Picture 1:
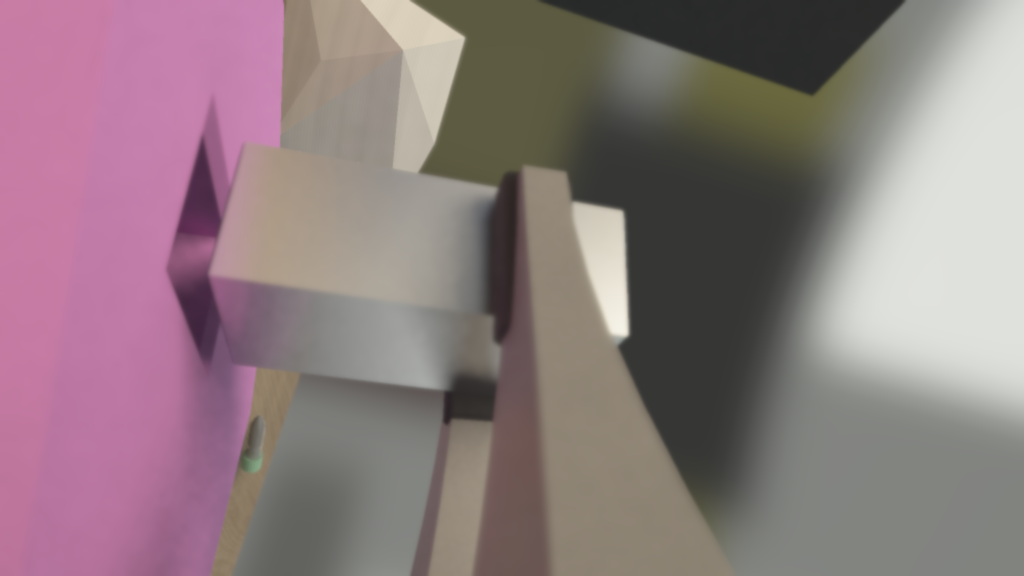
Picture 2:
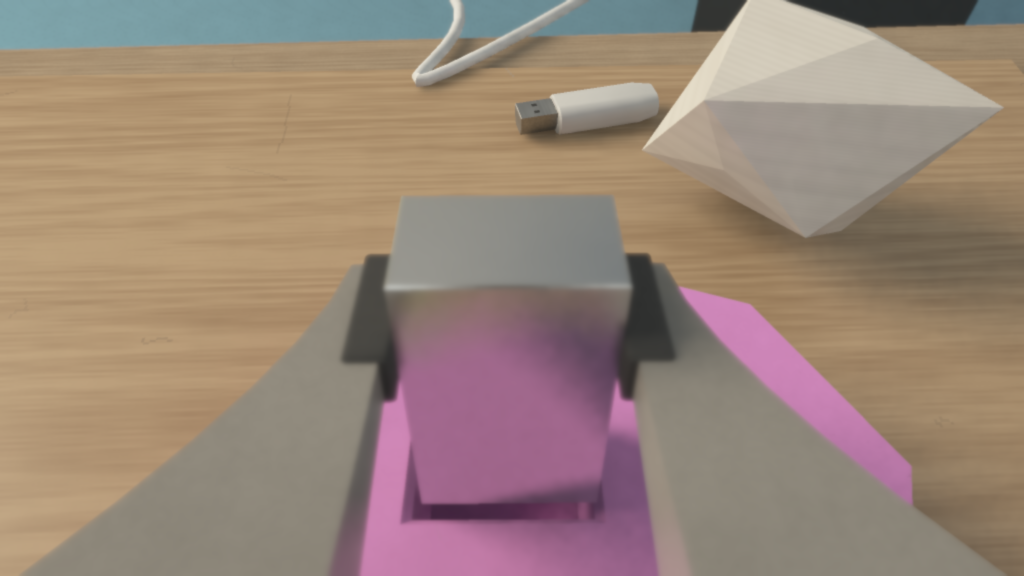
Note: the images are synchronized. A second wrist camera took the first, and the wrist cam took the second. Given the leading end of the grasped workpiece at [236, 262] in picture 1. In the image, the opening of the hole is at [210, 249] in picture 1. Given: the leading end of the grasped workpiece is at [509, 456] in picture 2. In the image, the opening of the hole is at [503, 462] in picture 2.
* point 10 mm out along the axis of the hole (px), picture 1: [299, 260]
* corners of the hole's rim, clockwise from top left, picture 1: [211, 110], [236, 240], [209, 363], [171, 263]
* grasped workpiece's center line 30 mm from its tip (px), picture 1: [485, 300]
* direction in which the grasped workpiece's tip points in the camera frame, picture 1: [-0.97, -0.15, -0.21]
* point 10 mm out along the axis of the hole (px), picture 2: [502, 423]
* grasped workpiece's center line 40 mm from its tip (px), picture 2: [507, 262]
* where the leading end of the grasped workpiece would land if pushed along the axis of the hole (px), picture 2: [509, 467]
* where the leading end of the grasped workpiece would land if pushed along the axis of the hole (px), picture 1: [209, 259]
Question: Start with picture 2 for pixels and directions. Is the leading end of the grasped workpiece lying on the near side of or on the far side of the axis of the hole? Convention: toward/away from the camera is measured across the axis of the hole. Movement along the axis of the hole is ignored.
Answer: near side
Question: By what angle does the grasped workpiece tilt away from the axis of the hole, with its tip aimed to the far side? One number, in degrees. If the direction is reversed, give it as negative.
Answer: 2
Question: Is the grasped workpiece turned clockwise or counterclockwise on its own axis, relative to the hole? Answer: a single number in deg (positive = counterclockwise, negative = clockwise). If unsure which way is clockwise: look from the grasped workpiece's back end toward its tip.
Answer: 0
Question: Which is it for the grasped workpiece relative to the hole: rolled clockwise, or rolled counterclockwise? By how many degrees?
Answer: 0 degrees
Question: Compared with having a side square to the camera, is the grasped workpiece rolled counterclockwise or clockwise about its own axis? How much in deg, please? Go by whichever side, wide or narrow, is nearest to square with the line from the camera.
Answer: 0 degrees
